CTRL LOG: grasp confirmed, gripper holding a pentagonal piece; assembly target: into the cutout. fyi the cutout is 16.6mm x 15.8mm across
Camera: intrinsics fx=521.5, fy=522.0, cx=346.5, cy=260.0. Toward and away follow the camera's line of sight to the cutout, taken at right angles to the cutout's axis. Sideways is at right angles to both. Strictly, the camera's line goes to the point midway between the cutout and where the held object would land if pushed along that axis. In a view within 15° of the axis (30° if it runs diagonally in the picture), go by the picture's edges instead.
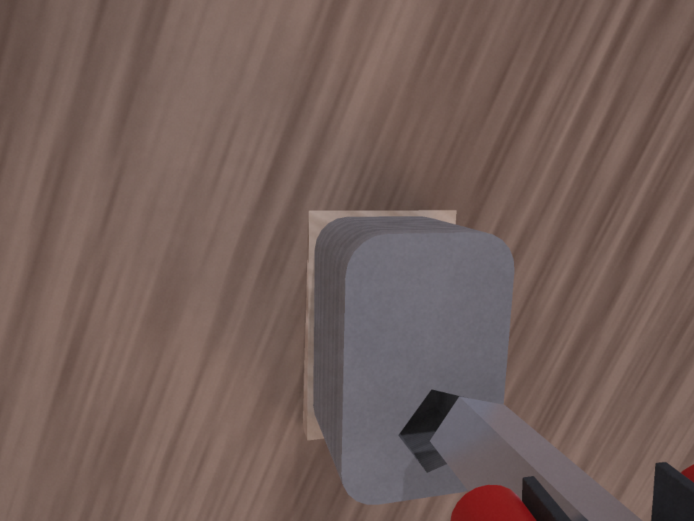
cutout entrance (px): (442, 430)
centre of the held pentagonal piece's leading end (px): (470, 433)
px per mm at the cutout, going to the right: 5.4
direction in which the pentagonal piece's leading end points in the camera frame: [-0.24, -0.18, 0.95]
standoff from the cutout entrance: 8.9 mm
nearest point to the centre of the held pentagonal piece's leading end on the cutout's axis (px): (465, 456)
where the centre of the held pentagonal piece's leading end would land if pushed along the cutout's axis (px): (447, 409)
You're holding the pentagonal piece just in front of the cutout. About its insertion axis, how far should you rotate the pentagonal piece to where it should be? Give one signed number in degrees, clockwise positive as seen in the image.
+2.8°
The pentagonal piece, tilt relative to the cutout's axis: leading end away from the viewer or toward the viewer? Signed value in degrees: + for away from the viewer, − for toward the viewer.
0.1
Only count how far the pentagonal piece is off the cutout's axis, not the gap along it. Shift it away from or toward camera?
Away
